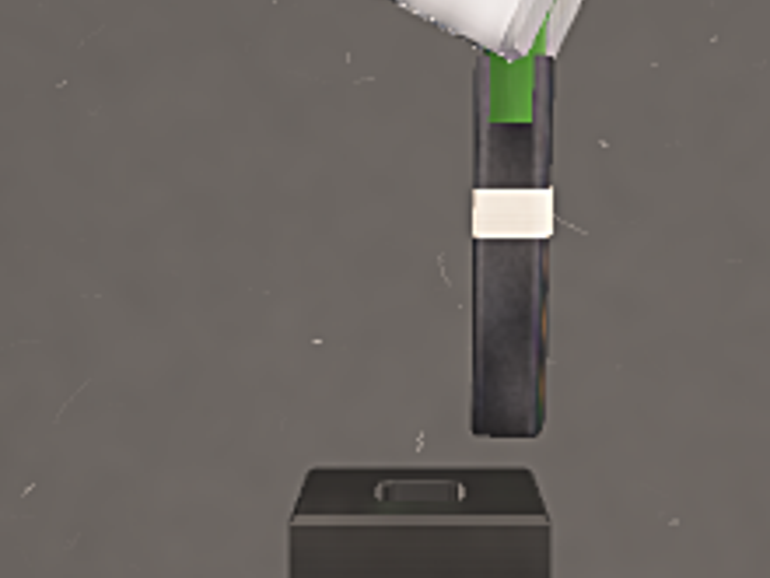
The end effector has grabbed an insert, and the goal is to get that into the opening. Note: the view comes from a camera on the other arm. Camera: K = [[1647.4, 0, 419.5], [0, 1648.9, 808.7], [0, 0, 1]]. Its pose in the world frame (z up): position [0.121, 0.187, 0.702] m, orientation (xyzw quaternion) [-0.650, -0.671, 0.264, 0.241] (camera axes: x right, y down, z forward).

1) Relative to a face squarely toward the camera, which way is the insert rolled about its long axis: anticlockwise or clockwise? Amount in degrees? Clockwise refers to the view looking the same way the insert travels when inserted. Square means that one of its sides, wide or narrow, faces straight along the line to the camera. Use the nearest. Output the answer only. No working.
Clockwise, 4.4 degrees

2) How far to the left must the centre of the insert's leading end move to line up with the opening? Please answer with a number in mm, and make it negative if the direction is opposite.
4.7

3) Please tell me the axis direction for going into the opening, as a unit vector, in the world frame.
[0.45, 0.00, -0.89]

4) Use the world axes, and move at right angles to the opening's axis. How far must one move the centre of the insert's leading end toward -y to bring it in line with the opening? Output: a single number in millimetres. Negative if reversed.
4.7

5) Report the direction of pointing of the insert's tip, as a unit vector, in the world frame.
[0.45, 0.00, -0.89]

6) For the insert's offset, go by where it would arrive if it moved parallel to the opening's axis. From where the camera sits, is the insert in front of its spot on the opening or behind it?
behind

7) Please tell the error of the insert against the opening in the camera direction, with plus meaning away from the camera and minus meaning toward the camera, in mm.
+2.0 mm

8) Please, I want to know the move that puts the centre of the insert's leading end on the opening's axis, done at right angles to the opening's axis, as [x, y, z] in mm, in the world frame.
[1.8, -4.7, 0.9]
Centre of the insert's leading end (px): (508, 430)
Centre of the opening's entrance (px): (419, 490)
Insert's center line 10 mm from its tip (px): (512, 232)
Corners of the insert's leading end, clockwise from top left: (478, 422), (545, 423), (540, 438), (469, 436)
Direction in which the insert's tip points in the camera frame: [0.00, 0.93, 0.36]
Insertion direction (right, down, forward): [0.00, 0.93, 0.36]
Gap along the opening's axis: 2.9 mm
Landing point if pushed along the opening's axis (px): (507, 483)
